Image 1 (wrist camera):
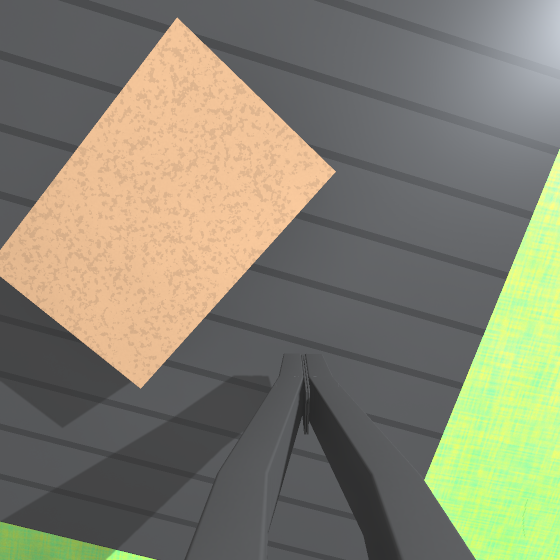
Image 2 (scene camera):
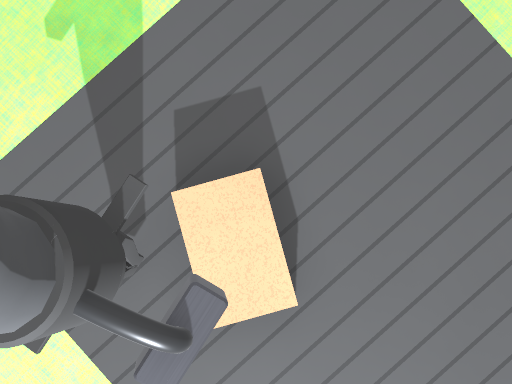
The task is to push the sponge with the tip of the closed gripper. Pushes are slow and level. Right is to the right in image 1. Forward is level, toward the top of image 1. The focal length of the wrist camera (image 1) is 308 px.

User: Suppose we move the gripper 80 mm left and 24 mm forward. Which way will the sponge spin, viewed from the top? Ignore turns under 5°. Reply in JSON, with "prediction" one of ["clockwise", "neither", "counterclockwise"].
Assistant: {"prediction": "clockwise"}

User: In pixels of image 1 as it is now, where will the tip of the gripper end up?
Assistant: [116, 319]

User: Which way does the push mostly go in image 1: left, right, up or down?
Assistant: left
